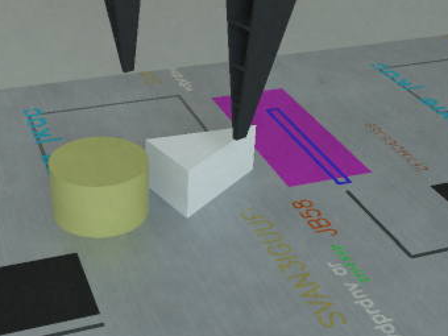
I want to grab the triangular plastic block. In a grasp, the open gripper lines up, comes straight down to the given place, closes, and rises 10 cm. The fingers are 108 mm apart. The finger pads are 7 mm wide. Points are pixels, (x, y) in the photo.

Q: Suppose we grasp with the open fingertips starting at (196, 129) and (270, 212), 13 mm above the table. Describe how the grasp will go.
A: It's held firmly, and lifts cleanly.
